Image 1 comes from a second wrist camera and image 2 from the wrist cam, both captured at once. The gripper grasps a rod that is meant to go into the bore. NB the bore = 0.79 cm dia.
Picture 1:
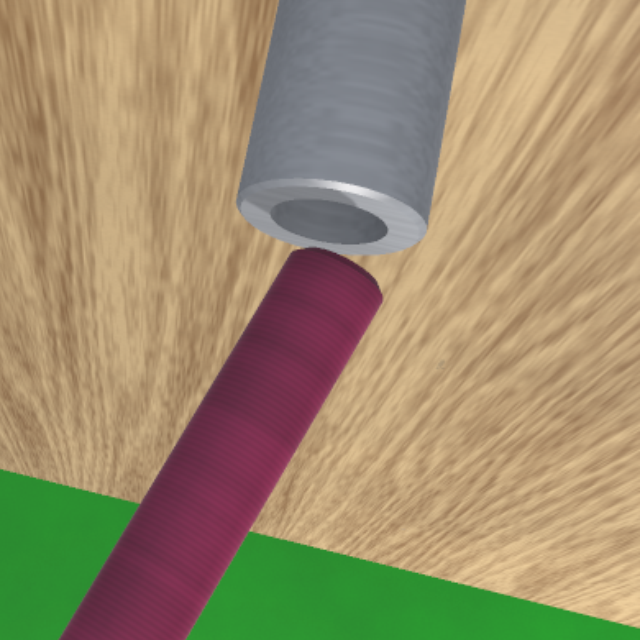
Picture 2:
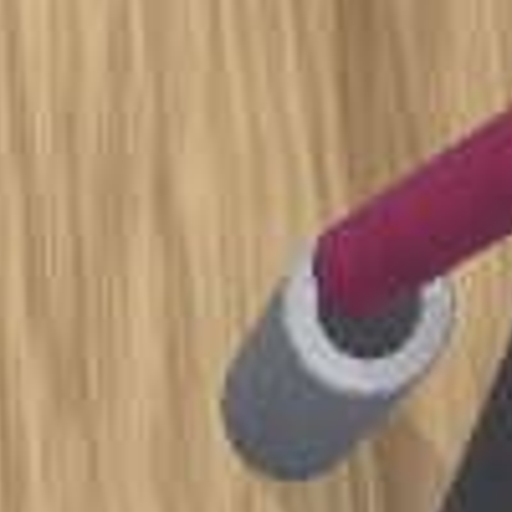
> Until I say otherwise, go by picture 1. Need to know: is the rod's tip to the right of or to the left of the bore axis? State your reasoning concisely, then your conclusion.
Leading end at [340, 269], bore at [328, 222]
Gap along the axis ≈ 2.6 mm
Pushed straight in, it lands at [347, 235]
Its miss has a component of 21.3 px to the right
Scale that way ≈ 14.95 px/mm
Offset = 21.3 / 14.95 = 1.4 mm
Answer: right

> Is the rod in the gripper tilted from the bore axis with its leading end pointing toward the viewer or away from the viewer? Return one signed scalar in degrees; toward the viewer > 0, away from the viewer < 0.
+1

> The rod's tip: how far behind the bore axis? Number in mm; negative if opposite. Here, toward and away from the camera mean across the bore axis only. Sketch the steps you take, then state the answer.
Picture 1: leading end at [340, 269], bore at [328, 222]
Picture 2: leading end at [351, 270], bore at [369, 302]
Let g be the gap along the axis, d the offset away from picture 1's camera, and s the offset to the right in picture 1
s ≈ 1.4 mm
In picture 1 it looks 3.1 mm out along the axis: 0.93 g + 0.37 d = 3.1
In picture 2 it looks -2.4 mm across the axis (right is positive): -0.76 d - 0.65 s = -2.4
Solving: g = 2.6 mm, d = 2.0 mm
Answer: +2.0

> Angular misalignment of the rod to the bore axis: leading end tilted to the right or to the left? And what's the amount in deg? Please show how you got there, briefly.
Leading end at [340, 269]
20 mm back along its center line: [197, 511]
If it were straight, that would be at [288, 547]
The difference has a component of 96.0 px to the left
At about 15.54 px/mm, that's 96.0 / 15.54 = 6.2 mm
Its rear end leans asin(6.2 / 20) = 18° that way, so its leading end points to the right
Answer: right, 18°

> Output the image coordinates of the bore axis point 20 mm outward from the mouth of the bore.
[274, 499]

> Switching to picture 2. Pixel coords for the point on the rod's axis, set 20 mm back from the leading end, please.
[481, 189]

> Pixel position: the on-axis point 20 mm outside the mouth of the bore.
[415, 241]

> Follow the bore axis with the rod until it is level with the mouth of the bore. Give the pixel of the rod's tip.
[346, 278]
